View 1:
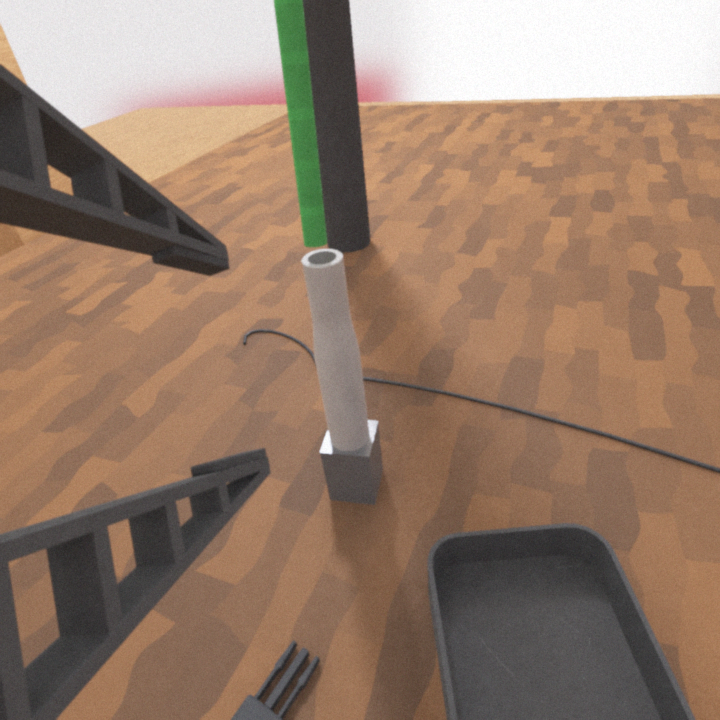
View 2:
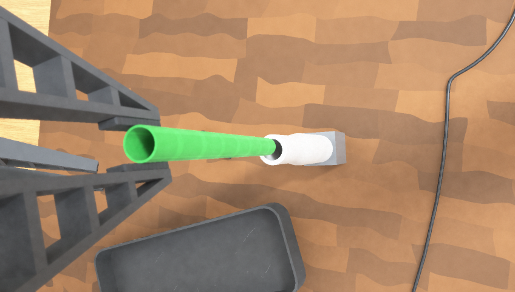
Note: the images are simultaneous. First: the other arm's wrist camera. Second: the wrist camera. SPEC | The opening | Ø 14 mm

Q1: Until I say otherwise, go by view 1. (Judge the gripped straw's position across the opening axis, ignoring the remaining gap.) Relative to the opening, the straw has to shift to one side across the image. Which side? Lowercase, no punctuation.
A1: right

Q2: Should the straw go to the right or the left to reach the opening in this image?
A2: The right

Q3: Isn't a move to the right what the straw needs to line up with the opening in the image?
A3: Yes

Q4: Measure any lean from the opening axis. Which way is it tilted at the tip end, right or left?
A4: left

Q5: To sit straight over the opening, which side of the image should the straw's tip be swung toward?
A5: Right

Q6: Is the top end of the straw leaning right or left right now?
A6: Right

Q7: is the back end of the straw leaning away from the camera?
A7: yes

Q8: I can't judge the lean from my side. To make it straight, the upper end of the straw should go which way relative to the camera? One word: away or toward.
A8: toward

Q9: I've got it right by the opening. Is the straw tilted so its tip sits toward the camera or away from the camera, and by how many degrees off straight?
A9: Tip toward the camera, 7°
